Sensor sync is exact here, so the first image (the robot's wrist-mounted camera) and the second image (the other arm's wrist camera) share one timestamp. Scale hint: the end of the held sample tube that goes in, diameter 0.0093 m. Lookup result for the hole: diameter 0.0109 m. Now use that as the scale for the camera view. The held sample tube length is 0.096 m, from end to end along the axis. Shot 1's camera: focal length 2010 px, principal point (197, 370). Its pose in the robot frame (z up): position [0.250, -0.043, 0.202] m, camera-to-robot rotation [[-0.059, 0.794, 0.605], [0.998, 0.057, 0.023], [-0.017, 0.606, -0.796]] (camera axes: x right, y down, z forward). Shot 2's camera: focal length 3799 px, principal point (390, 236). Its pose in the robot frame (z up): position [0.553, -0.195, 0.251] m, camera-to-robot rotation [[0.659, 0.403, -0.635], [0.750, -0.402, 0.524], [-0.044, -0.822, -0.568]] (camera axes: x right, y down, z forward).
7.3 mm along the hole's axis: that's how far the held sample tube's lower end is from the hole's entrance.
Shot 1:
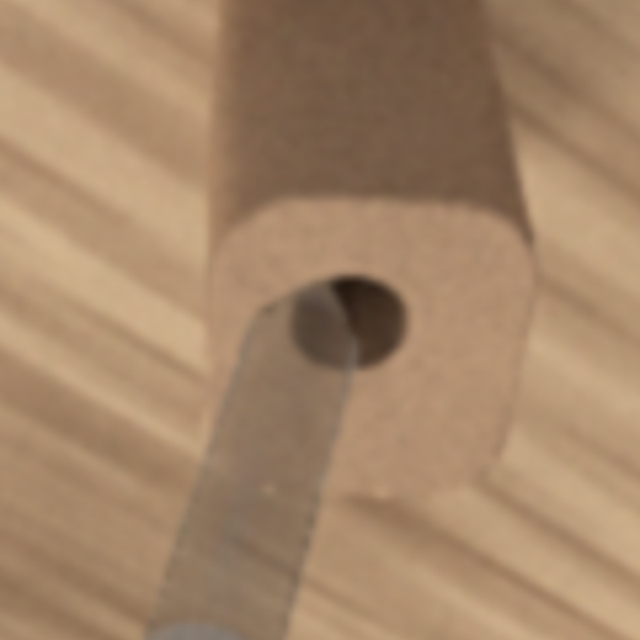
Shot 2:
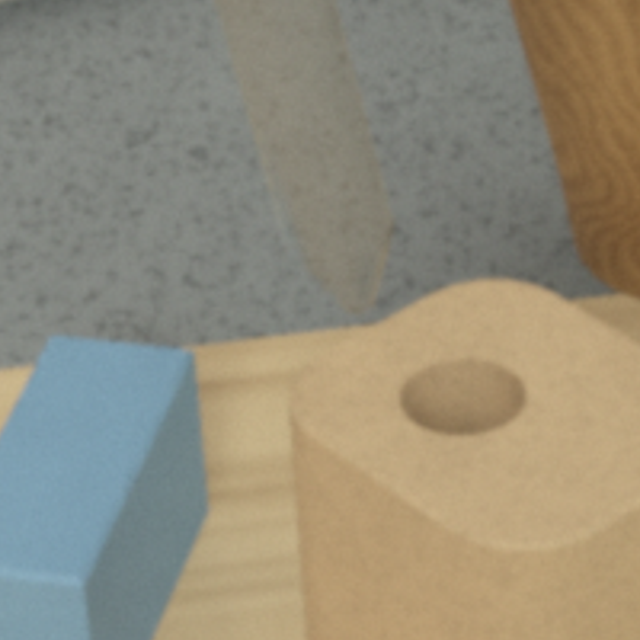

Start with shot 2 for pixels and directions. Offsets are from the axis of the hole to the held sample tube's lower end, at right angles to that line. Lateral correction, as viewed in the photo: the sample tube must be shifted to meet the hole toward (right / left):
Right
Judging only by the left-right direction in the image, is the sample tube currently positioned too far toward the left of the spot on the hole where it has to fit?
Yes
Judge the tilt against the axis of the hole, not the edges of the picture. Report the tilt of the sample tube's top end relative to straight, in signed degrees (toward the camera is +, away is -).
+6.7°
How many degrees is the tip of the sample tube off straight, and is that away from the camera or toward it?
6.7°, away from the camera
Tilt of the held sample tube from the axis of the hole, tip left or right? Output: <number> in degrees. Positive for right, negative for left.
+8.9
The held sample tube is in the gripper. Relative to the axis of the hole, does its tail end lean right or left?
Left
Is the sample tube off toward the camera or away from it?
away
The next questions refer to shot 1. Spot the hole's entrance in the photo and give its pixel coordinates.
(349, 324)
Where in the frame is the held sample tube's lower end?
(318, 291)
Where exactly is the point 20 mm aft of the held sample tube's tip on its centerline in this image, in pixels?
(276, 430)
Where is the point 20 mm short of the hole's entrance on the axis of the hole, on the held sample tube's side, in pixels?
(359, 464)
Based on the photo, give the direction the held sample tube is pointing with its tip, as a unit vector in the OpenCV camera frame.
[0.21, -0.58, 0.79]
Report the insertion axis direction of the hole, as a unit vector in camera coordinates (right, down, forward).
[0.02, -0.61, 0.80]
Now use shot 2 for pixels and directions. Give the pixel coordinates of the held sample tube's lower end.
(359, 305)
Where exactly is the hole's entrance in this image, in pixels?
(462, 396)
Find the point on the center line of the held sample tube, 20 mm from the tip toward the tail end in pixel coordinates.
(310, 129)
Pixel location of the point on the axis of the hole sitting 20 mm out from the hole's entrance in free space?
(454, 203)
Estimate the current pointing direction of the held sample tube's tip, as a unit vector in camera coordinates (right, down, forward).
[0.19, 0.73, 0.65]
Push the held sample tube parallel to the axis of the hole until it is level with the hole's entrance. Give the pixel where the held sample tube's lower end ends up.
(363, 373)
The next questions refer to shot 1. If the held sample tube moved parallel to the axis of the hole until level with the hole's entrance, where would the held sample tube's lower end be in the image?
(315, 244)
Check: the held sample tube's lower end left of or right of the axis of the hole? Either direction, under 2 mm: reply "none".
Left
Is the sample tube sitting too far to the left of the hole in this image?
Yes
